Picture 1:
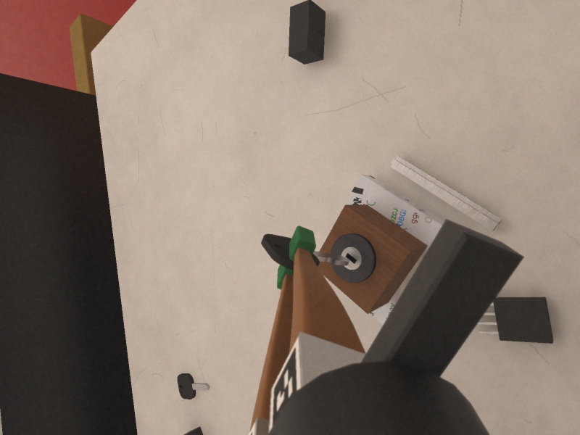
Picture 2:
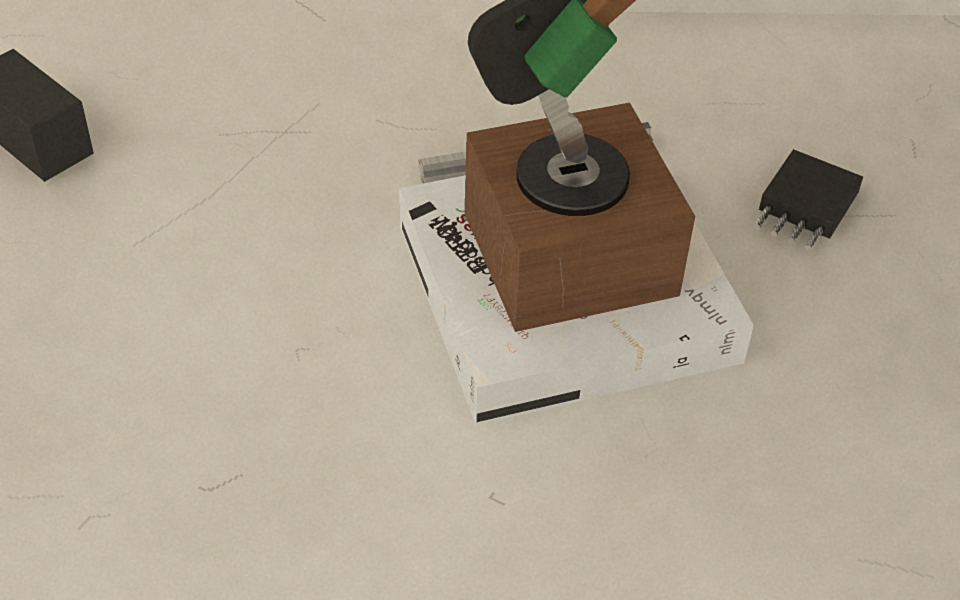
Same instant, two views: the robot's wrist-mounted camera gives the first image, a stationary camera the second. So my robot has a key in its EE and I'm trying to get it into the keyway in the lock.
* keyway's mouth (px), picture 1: (351, 258)
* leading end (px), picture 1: (348, 261)
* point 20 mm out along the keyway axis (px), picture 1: (332, 263)
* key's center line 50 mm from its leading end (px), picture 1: (270, 248)
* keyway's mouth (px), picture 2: (573, 169)
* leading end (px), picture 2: (579, 158)
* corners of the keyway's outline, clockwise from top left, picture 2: (558, 167), (584, 162), (588, 170), (562, 175)
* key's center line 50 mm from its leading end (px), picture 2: (515, 6)
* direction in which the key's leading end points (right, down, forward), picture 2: [0.33, 0.57, 0.76]
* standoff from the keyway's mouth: 3.9 mm
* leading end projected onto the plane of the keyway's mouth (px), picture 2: (578, 170)
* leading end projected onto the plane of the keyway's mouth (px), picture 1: (351, 260)
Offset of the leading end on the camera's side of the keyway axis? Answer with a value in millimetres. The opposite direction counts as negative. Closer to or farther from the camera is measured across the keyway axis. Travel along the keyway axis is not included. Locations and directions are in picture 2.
0.4
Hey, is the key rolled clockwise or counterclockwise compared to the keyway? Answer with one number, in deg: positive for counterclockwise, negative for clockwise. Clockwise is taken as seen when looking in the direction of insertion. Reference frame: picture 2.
5
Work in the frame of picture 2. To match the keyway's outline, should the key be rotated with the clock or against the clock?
with
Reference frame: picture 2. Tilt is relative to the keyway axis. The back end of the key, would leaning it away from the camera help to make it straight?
Yes
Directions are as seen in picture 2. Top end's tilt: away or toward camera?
toward
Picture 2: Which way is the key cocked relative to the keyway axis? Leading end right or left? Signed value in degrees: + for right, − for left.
20
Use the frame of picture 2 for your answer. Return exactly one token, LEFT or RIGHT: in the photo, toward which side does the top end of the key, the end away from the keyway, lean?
LEFT
